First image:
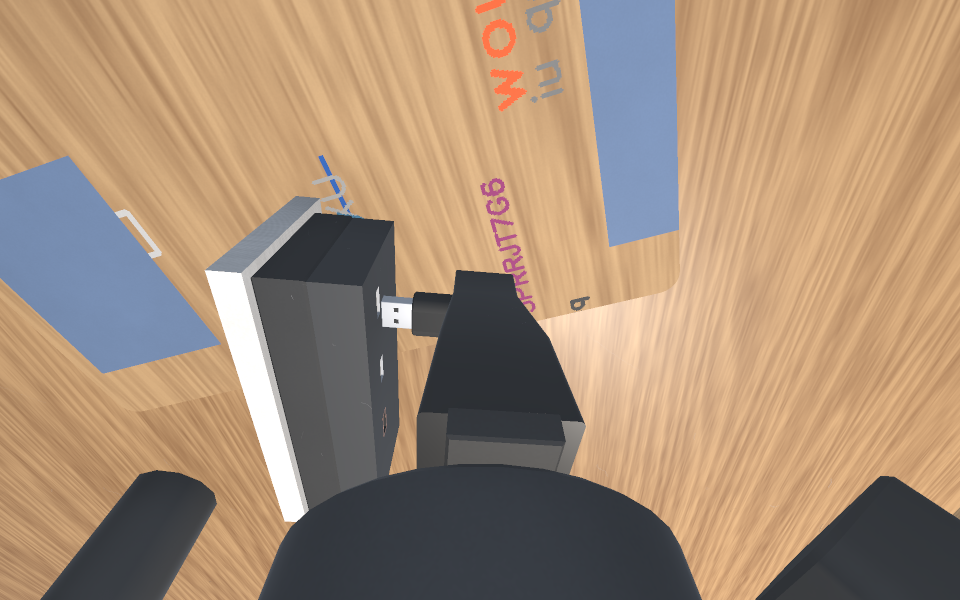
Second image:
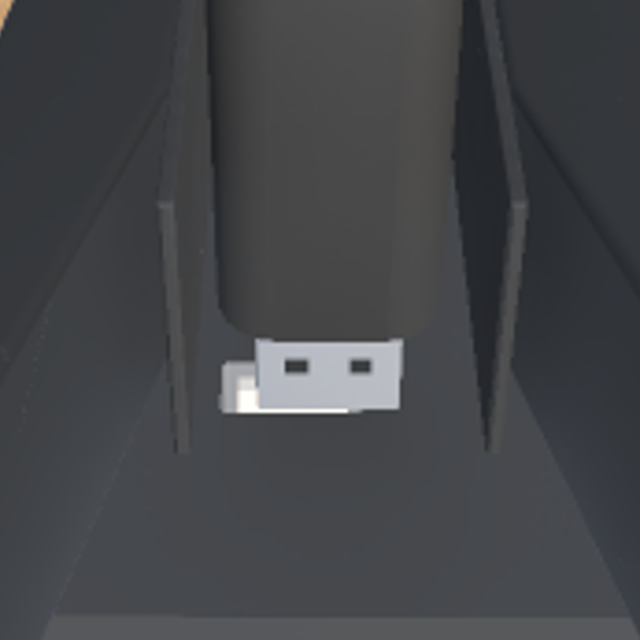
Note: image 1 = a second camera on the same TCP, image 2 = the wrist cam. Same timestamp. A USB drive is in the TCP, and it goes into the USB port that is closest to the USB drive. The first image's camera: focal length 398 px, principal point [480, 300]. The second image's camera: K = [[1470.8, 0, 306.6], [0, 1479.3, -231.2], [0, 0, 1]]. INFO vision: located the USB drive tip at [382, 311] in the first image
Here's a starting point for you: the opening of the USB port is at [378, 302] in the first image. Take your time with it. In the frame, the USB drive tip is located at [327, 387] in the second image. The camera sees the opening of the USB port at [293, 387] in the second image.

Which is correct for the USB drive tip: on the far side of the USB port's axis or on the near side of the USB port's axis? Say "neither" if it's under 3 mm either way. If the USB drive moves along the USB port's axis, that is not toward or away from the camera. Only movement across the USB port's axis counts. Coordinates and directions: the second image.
neither
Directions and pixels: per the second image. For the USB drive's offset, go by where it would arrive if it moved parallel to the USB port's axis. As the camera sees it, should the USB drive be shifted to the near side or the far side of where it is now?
the far side
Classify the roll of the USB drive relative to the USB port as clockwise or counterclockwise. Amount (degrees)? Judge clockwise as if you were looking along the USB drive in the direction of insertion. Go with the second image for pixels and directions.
0°
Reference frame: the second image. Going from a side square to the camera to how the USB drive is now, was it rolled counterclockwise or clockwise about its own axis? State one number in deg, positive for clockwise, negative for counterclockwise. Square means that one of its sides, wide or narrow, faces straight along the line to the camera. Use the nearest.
-2
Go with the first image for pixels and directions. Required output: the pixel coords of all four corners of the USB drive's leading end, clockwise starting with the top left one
[383, 295], [384, 320], [382, 327], [380, 301]
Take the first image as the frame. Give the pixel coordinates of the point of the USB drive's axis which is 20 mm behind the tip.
[433, 315]
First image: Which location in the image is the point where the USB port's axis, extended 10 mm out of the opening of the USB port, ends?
[404, 304]
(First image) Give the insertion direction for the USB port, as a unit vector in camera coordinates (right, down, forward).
[-1.00, -0.08, -0.05]
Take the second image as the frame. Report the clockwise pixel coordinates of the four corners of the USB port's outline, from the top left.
[222, 362], [364, 363], [366, 413], [219, 413]
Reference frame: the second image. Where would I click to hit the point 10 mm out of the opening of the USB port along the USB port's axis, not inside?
[292, 310]
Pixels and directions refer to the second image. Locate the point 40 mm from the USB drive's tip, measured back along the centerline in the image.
[333, 24]
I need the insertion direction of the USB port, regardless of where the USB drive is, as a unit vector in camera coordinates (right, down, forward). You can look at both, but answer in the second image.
[0.00, 0.86, 0.51]
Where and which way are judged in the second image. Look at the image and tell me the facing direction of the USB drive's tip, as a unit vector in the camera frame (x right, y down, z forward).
[0.00, 0.86, 0.51]
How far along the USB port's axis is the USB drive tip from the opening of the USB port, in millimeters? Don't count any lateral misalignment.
1.9 mm
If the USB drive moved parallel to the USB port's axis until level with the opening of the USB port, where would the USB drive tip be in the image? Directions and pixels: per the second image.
[327, 401]
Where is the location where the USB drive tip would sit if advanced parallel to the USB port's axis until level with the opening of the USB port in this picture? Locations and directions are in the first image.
[377, 310]
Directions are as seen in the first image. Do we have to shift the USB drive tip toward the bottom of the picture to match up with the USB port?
no
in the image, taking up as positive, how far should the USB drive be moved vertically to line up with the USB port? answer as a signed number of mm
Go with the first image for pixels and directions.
+3.2 mm
